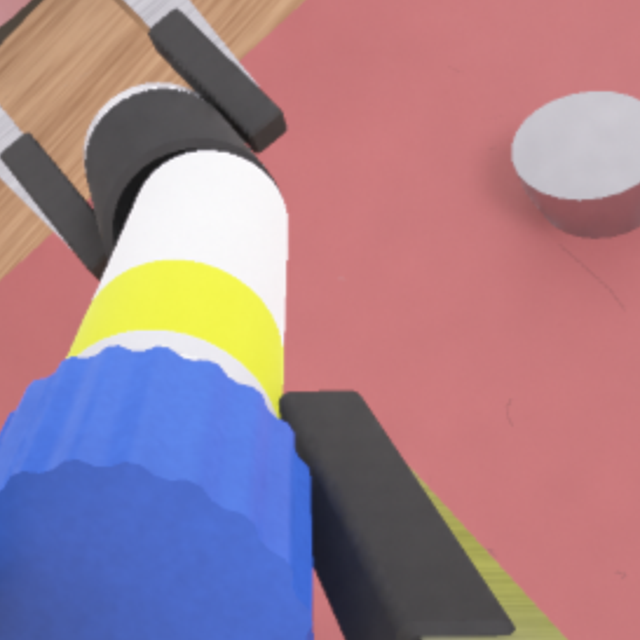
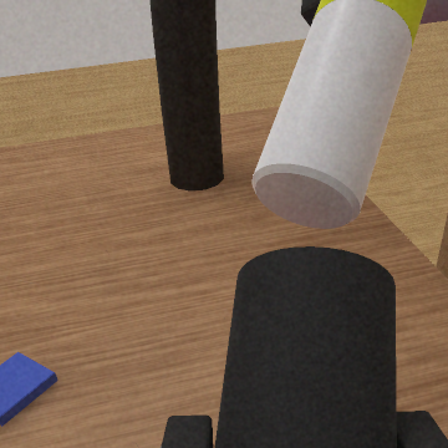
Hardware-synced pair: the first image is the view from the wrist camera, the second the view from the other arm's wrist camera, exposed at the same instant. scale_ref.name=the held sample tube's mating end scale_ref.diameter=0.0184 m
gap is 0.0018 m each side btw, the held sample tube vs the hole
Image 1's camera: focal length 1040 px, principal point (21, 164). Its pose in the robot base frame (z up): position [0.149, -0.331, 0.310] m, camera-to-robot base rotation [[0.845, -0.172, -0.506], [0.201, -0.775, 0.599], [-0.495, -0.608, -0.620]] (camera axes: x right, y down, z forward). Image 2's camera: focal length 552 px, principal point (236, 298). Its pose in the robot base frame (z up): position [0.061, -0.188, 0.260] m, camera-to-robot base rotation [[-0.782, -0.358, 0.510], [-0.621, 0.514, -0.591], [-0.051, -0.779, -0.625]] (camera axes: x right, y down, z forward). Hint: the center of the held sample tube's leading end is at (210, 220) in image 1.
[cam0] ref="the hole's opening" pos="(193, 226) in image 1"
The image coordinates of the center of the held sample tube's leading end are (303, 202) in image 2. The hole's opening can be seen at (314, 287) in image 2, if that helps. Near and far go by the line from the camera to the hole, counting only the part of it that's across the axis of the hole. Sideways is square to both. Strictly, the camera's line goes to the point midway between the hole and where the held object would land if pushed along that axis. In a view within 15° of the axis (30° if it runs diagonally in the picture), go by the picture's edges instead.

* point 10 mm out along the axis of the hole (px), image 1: (207, 253)

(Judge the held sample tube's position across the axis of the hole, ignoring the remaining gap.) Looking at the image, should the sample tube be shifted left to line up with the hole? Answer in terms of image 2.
No

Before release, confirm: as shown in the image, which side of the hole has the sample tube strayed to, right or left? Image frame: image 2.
Left

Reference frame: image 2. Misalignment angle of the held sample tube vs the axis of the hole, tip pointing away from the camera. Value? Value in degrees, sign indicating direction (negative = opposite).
7

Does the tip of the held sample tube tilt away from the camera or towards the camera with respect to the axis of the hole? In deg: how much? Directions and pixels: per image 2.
away, 7 degrees

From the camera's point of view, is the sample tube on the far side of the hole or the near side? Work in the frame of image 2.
The near side

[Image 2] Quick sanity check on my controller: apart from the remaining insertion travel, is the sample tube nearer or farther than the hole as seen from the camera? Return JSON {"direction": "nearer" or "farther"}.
{"direction": "nearer"}
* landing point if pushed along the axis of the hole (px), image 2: (297, 272)
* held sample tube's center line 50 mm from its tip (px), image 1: (158, 446)

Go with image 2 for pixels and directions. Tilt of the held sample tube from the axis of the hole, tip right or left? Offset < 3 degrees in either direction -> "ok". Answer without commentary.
left

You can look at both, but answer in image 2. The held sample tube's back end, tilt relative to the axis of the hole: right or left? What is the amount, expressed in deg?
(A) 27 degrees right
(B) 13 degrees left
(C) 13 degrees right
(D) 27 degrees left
C
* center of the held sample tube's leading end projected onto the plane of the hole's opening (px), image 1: (191, 188)
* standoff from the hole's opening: 13.0 mm
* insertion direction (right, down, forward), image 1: [-0.01, -0.28, 0.96]
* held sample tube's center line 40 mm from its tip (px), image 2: (368, 16)
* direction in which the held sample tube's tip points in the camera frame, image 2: [-0.33, 0.90, -0.28]
